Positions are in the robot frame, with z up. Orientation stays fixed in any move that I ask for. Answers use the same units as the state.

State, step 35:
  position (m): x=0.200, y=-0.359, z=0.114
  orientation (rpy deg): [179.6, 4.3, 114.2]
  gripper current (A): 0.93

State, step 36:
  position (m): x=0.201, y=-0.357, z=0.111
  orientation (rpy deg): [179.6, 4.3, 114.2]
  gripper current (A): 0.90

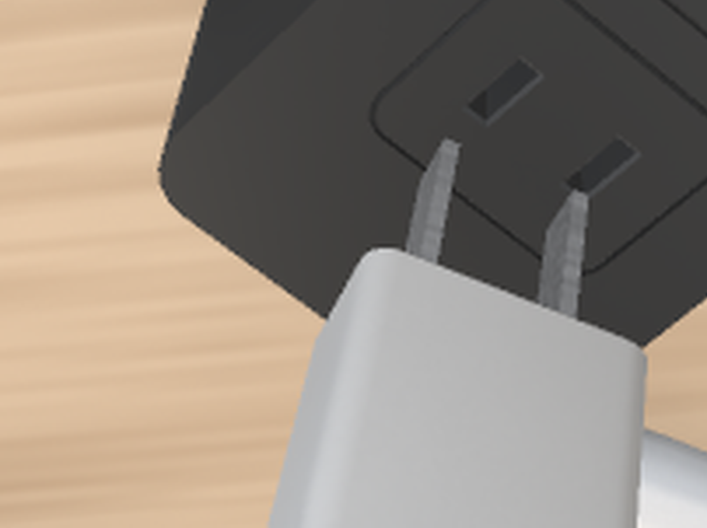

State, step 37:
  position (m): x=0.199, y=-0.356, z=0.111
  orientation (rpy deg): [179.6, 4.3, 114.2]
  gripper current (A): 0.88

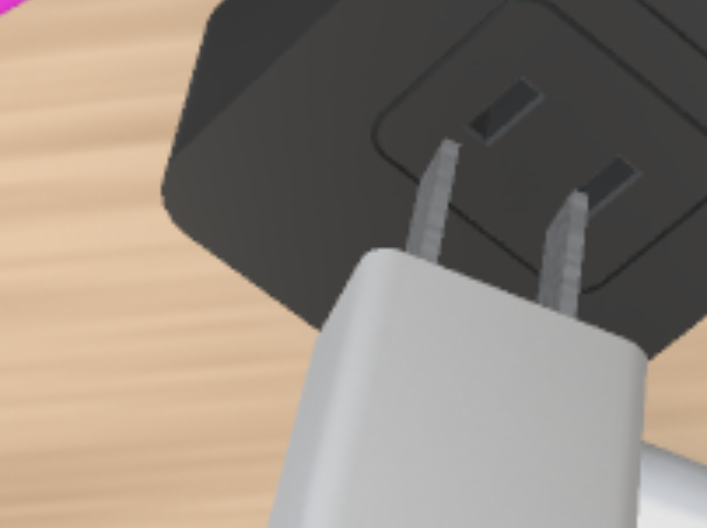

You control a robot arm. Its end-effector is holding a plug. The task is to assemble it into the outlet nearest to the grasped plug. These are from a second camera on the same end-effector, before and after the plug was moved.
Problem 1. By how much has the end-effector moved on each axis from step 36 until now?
x=-0.002, y=0.001, z=0.000
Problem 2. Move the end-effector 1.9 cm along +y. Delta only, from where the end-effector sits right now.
x=0.000, y=0.019, z=0.000
